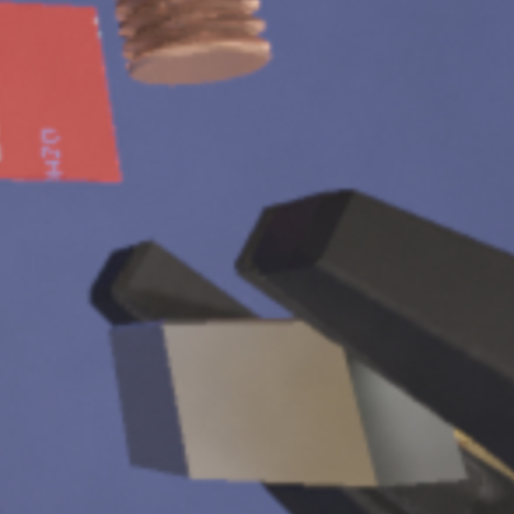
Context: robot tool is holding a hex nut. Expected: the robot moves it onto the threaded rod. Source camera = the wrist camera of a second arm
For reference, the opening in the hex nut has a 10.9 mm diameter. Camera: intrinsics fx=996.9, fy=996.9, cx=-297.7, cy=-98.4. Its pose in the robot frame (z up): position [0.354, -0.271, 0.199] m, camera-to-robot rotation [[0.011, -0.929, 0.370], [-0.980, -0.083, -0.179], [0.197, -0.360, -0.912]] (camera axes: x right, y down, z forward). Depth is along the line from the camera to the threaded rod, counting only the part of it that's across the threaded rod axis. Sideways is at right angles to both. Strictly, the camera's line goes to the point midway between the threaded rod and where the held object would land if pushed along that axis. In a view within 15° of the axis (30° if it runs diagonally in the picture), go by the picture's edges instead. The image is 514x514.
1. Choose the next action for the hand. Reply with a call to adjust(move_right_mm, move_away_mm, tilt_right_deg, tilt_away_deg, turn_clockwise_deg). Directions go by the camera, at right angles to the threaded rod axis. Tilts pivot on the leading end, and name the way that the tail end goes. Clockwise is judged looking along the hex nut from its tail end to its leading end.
adjust(-0.1, -0.2, 0, 0, 0)
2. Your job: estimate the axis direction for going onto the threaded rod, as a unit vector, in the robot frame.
[1.00, 0.00, -0.06]
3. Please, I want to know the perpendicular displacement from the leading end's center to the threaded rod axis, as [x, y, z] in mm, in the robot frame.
[0.0, 0.2, 0.1]
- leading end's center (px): (255, 323)
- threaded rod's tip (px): (197, 68)
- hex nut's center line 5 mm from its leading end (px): (273, 408)
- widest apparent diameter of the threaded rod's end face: 144 px
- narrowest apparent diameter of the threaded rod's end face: 32 px
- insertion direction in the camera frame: [0.00, -0.91, 0.42]
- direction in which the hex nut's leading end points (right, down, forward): [0.00, -0.90, 0.43]
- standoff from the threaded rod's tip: 1.72 cm
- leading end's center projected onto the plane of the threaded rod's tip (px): (199, 69)
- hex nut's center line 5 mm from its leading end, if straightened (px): (273, 408)
